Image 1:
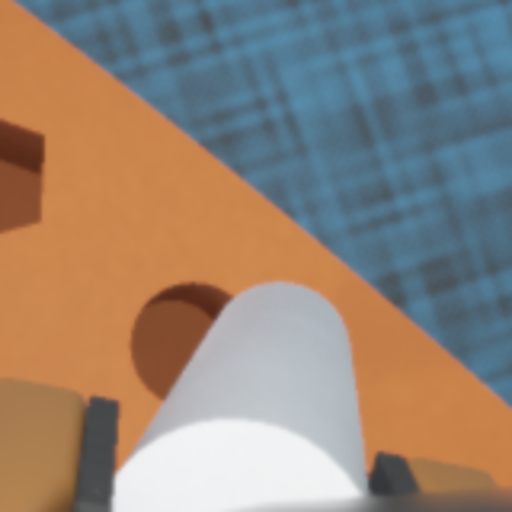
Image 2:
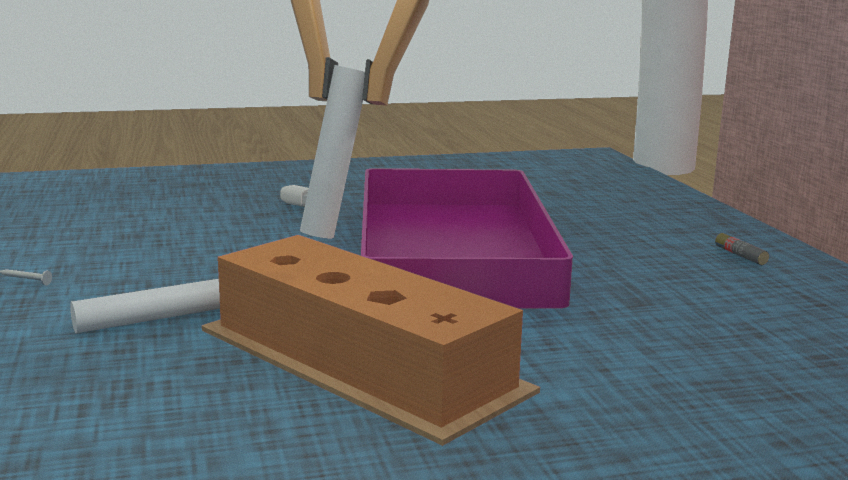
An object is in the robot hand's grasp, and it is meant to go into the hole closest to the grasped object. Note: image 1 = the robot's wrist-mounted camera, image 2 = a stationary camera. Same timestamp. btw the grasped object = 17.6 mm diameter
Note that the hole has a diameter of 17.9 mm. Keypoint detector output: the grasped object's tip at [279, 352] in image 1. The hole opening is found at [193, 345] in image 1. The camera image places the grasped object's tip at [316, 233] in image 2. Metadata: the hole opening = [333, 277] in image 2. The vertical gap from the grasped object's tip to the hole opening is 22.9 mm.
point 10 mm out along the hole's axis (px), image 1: [200, 343]
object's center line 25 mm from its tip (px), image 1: [271, 388]
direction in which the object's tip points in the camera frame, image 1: [0.19, -0.24, 0.95]
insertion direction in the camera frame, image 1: [0.00, -0.07, 1.00]
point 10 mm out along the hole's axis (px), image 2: [333, 259]
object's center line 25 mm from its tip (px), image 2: [326, 186]
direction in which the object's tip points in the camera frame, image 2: [-0.22, 0.97, 0.14]
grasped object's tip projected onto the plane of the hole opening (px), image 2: [317, 276]
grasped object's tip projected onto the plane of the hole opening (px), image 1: [253, 357]
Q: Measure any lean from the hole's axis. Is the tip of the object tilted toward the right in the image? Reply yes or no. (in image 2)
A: no
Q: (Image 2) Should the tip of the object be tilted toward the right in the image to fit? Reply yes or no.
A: yes
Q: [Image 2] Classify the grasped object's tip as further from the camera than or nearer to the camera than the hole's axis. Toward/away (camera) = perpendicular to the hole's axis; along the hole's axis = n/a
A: further
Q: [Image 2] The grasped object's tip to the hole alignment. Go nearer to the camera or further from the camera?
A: nearer
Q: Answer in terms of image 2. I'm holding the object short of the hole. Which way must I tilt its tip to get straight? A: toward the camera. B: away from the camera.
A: B
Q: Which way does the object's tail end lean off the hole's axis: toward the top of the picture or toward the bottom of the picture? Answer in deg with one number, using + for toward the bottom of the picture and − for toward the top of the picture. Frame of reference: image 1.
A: 10
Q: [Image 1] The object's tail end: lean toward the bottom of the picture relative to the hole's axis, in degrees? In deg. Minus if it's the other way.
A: 10
